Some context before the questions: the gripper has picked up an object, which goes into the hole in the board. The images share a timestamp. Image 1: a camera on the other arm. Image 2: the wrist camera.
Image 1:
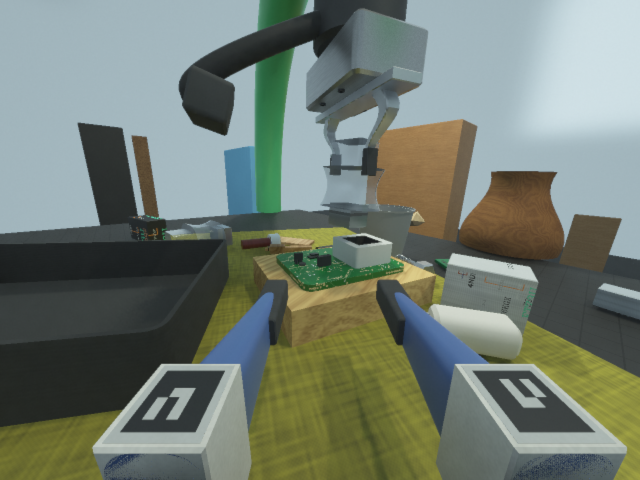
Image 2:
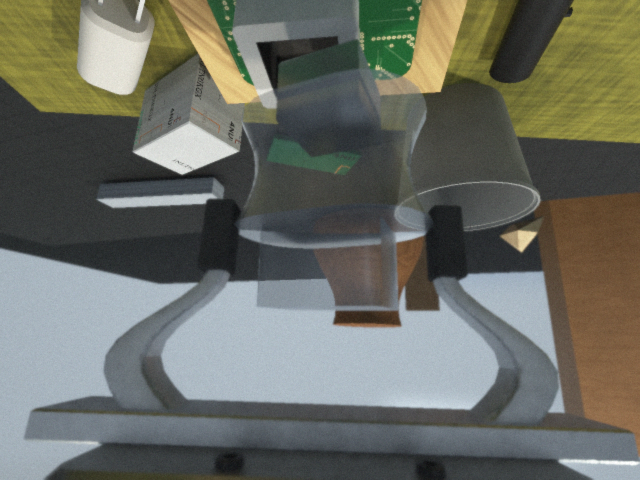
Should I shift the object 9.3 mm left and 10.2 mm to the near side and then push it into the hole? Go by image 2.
No. That move goes the wrong way. Tilt the object's tail end 3 degrees to the near side, pivoting on its leading end. Turn it 16 degrees clockwise, as seen from its tail end. Shift the object 9.3 mm left and 10.2 mm to the far side. Then slide it straight in.
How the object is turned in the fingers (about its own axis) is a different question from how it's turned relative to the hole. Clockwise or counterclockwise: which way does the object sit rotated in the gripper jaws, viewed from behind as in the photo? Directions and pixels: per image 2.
Counterclockwise
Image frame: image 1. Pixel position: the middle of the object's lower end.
(347, 225)
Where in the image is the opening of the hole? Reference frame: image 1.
(361, 239)
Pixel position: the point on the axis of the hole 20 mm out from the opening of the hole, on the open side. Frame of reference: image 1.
(363, 216)
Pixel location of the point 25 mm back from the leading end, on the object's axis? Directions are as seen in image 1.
(350, 196)
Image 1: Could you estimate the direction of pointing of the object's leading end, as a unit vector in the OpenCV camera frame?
[-0.08, 0.97, 0.23]
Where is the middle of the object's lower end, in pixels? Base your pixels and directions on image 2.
(332, 76)
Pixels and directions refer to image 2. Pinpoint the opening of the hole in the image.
(303, 70)
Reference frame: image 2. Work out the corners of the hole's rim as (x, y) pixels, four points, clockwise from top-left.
(255, 42), (337, 35), (342, 93), (275, 97)
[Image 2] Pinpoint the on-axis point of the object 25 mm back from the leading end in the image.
(331, 153)
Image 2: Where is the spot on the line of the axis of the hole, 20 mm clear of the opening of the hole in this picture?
(300, 121)
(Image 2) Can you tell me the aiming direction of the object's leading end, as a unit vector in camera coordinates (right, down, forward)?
[0.02, -0.97, 0.23]
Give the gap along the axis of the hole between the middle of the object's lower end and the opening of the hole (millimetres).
11.0 mm
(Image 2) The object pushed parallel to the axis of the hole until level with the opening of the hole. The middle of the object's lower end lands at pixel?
(333, 47)
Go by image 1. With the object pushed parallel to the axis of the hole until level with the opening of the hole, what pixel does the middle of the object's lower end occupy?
(346, 237)
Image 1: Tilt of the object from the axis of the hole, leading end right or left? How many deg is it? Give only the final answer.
left, 2 degrees
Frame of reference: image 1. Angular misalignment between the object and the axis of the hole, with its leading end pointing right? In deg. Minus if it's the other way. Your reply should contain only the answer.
-2
